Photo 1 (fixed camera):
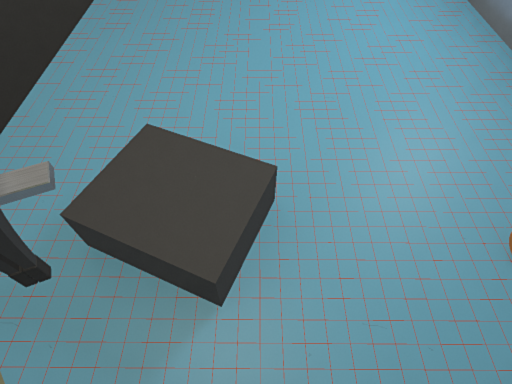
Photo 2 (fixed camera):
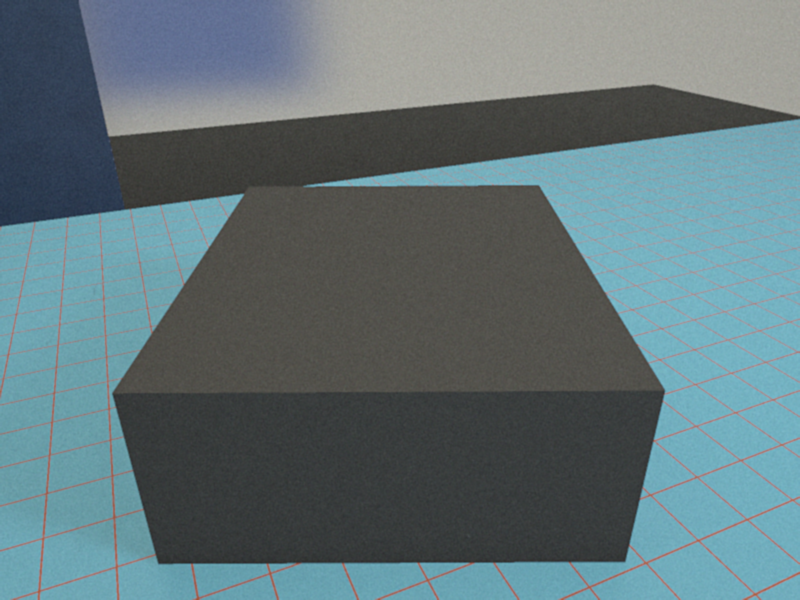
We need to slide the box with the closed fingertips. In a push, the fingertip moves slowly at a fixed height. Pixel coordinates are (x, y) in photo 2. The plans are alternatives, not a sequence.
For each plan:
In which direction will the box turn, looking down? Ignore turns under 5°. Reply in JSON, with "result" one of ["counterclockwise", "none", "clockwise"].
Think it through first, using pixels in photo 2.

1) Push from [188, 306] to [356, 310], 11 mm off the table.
Center of mass: [393, 330]
Looking along the push, its line passes 55 mm left of the center of mass.
Pushing on the left turns it clockwise.
Answer: {"result": "clockwise"}

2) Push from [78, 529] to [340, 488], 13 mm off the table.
Center of mass: [393, 330]
Looking along the push, its line passes 64 mm right of the center of mass.
Pushing on the right turns it counterclockwise.
Answer: {"result": "counterclockwise"}

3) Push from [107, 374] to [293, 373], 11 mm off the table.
Center of mass: [393, 330]
Looking along the push, its line passes 1 mm left of the center of mass.
That leaves almost no lever to turn it.
Answer: {"result": "none"}

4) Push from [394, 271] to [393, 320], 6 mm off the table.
Center of mass: [393, 330]
The line of the push goes through the center of mass.
That leaves almost no lever to turn it.
Answer: {"result": "none"}

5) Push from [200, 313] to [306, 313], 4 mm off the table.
Center of mass: [393, 330]
Looking along the push, its line passes 65 mm left of the center of mass.
Pushing on the left turns it clockwise.
Answer: {"result": "clockwise"}

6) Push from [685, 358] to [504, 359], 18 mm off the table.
Center of mass: [393, 330]
The line of the push goes through the center of mass.
That leaves almost no lever to turn it.
Answer: {"result": "none"}

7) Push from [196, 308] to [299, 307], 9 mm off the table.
Center of mass: [393, 330]
Looking along the push, its line passes 63 mm left of the center of mass.
Pushing on the left turns it clockwise.
Answer: {"result": "clockwise"}

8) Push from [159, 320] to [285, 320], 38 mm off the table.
Center of mass: [393, 330]
Looking along the push, its line passes 1 mm right of the center of mass.
That leaves almost no lever to turn it.
Answer: {"result": "none"}
